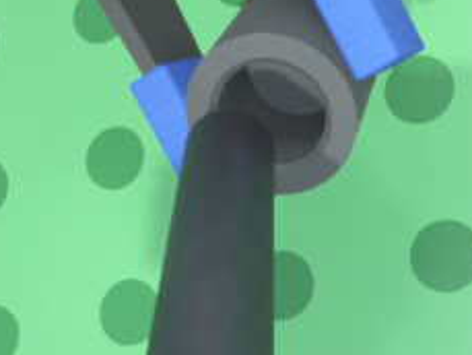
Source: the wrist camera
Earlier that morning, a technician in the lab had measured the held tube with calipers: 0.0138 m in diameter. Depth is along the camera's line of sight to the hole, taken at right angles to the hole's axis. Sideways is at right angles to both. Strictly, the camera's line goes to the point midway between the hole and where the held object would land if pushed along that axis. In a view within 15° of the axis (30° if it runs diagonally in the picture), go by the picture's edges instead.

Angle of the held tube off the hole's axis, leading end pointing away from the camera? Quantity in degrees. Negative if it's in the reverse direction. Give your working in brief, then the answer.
Leading end at [229, 150]
30 mm back along its center line: [219, 255]
If it were straight, that would be at [170, 253]
The difference has a component of 19.4 px towards the camera
At about 6.38 px/mm, that's 19.4 / 6.38 = 3.0 mm
Its back end leans asin(3.0 / 30) = 6° that way, so its leading end points away from the camera
So: +6

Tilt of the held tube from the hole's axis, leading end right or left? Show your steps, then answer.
Leading end at [229, 150]
30 mm back along its center line: [219, 255]
If it were straight, that would be at [170, 253]
The difference has a component of 43.7 px right
At about 7.91 px/mm, that's 43.7 / 7.91 = 5.5 mm
Its back end leans asin(5.5 / 30) = 11° that way, so its leading end points left
So: Left

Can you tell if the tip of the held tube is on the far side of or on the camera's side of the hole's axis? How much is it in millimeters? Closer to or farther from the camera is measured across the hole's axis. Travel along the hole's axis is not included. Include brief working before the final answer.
Leading end at [229, 150], hole at [270, 117]
Gap along the axis ≈ 5.0 mm
Pushed straight in, it lands at [237, 136]
Its miss has a component of 32.4 px away from the camera
Scale that way ≈ 5.68 px/mm
Offset = 32.4 / 5.68 = 5.7 mm
So: Far side, 5.7 mm
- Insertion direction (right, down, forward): [0.19, -0.50, 0.85]
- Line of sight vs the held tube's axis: 26 degrees
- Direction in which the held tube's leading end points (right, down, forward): [-0.02, -0.50, 0.86]
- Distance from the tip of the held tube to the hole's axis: 6.4 mm
